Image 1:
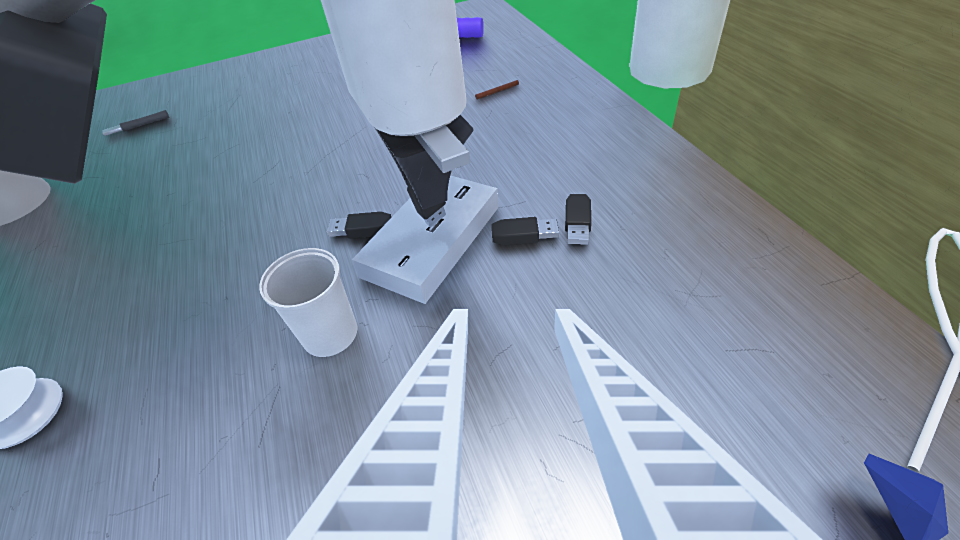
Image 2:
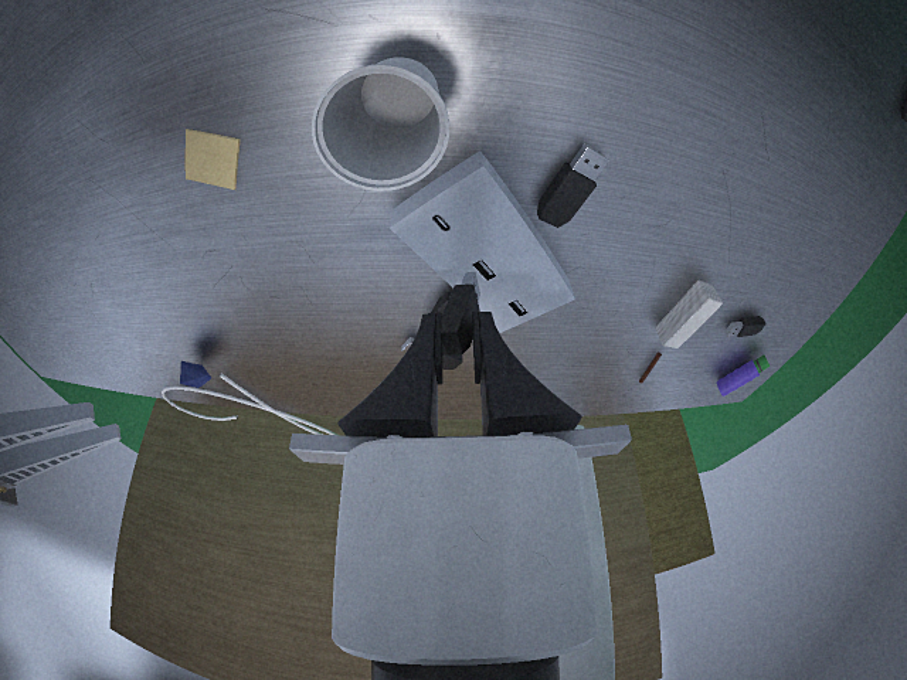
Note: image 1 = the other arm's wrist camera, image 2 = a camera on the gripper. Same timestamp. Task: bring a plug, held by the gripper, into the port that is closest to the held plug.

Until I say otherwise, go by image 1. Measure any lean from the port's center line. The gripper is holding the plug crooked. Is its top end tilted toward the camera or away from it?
toward
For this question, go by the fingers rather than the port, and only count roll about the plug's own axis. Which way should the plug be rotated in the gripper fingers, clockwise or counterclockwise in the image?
Clockwise
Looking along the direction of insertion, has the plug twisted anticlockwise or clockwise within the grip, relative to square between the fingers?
anticlockwise
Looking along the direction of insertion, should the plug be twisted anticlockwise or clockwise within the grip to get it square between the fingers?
clockwise
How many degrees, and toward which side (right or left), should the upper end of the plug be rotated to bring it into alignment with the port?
6° to the right
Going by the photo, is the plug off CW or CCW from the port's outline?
It's off 21° CW.
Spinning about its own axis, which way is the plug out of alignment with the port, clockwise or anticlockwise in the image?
It's out clockwise.
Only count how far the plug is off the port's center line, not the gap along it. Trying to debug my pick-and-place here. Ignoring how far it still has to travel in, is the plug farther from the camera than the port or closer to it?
Closer
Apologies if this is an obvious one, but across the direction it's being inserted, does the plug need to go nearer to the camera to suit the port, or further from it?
further
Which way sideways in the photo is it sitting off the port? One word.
right
